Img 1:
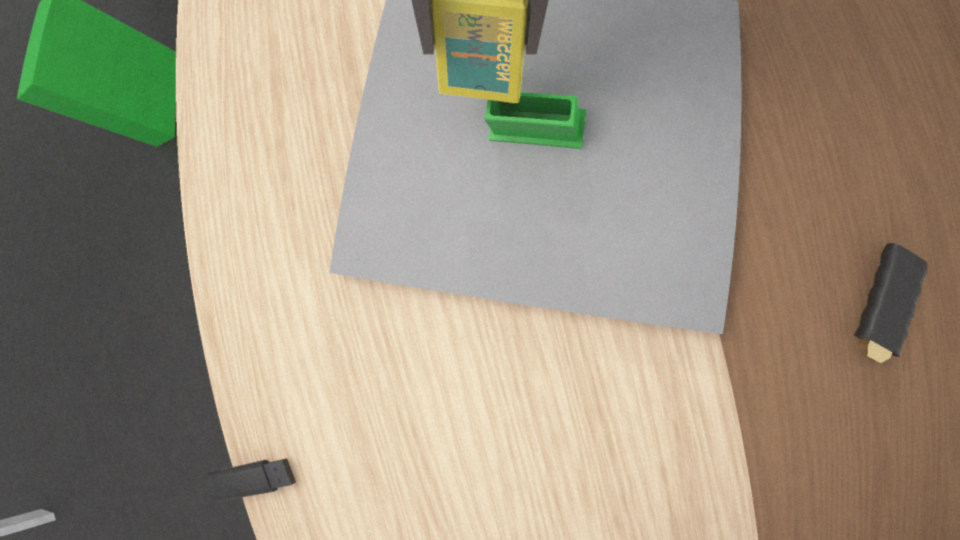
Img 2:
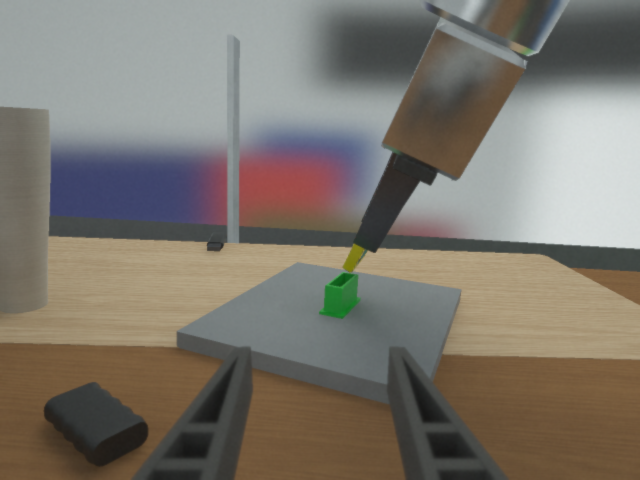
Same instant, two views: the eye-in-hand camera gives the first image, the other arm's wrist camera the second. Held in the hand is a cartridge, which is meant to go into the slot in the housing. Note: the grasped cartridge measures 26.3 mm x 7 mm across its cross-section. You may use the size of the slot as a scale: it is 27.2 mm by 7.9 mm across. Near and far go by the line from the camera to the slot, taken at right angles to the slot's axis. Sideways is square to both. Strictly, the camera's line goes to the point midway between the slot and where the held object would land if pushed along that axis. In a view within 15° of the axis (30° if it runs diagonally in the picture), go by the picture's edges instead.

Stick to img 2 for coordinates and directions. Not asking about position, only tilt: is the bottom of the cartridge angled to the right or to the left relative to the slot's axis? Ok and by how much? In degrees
left, 20°
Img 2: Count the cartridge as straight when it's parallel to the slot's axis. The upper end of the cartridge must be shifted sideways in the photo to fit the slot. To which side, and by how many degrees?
Left, 20°
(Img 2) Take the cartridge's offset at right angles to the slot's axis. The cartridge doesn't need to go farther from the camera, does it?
No, it doesn't.
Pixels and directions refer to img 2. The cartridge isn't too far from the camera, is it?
Yes, it is.
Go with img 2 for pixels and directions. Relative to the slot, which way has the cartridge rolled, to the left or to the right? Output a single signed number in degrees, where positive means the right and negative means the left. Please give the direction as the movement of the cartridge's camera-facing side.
1
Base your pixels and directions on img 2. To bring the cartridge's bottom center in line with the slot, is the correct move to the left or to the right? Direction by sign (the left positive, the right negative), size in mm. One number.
6.0
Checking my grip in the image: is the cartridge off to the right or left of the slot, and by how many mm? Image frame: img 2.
Right, 6.0 mm
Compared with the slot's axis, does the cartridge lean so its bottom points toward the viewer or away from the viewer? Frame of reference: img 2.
away
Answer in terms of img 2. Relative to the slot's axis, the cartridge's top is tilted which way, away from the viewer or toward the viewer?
toward
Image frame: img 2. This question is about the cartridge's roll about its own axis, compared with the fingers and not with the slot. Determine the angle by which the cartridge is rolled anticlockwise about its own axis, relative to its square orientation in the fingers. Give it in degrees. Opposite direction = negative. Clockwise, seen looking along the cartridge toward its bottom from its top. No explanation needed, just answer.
-11
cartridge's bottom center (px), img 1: (480, 93)
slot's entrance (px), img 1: (530, 107)
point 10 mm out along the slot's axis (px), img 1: (525, 95)
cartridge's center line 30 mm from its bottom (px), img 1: (480, 19)
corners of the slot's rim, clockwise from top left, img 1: (492, 94), (572, 99), (569, 121), (489, 115)
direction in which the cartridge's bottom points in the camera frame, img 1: [0.00, 0.44, 0.90]
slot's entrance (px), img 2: (342, 279)
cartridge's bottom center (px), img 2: (353, 262)
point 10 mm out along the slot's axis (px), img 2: (343, 263)
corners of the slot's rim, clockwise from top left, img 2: (328, 284), (343, 272), (355, 274), (340, 287)
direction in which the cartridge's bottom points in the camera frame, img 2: [-0.36, 0.78, 0.51]
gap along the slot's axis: 6.7 mm
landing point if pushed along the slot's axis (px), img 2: (352, 272)
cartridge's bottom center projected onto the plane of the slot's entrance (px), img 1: (484, 101)
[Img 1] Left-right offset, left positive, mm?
12.7 mm
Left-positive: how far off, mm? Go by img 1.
12.7 mm
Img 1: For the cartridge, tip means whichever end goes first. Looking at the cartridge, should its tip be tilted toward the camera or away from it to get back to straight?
away
